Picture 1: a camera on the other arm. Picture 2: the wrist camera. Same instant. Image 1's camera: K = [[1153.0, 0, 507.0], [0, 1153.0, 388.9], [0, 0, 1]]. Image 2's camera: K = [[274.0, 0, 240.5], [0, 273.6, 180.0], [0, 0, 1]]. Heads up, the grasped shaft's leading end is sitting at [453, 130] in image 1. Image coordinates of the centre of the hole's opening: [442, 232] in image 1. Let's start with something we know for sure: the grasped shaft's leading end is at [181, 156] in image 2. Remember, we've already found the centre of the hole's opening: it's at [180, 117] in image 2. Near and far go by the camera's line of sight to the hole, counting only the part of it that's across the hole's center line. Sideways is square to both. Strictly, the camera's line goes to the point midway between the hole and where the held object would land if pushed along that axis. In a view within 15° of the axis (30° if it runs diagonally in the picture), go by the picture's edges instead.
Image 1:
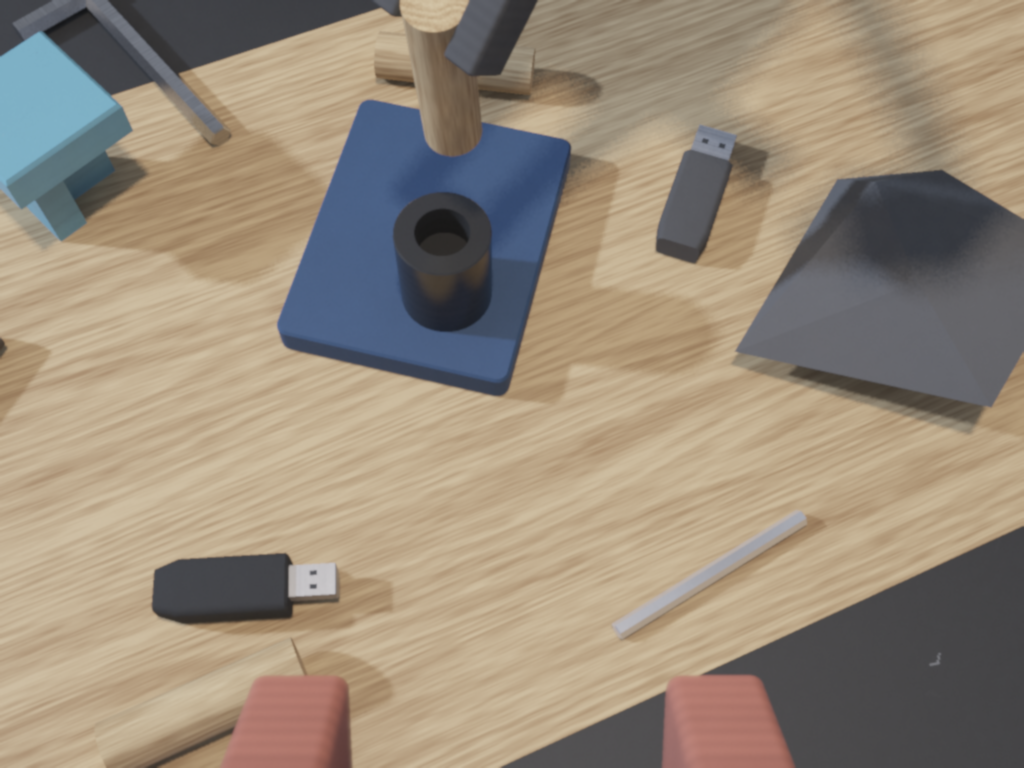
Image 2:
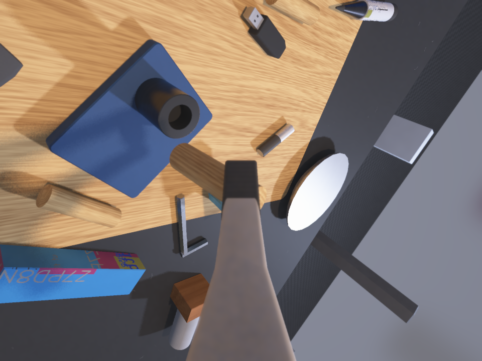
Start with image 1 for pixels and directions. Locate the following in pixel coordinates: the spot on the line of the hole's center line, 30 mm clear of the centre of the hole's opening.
[436, 161]
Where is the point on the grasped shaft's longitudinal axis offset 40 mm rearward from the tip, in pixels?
[438, 29]
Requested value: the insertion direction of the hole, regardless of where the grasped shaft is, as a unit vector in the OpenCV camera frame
[-0.01, 0.43, 0.90]
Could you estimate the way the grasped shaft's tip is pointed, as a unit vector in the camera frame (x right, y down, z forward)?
[0.03, 0.32, 0.95]
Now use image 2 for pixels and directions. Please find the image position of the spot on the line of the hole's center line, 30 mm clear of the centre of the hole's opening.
[211, 140]
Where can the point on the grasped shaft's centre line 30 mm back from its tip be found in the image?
[222, 182]
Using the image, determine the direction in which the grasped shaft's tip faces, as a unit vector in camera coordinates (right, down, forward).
[-0.71, -0.42, 0.56]
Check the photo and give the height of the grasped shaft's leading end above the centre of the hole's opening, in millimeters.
22 mm
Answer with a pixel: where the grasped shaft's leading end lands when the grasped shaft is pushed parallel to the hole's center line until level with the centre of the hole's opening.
[161, 138]
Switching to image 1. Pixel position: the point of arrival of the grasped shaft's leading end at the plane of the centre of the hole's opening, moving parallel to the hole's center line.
[456, 184]
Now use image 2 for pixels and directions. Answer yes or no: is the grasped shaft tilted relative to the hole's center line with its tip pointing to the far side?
No
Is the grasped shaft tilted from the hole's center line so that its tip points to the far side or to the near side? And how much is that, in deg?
Near side, 2 degrees
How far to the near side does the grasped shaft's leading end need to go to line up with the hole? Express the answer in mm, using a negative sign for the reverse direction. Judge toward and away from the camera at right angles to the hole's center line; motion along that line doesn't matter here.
-1
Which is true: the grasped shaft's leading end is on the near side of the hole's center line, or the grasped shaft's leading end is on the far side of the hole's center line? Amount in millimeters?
Near side, 1 mm
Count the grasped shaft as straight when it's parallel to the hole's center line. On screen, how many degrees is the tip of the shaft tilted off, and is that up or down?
7°, down
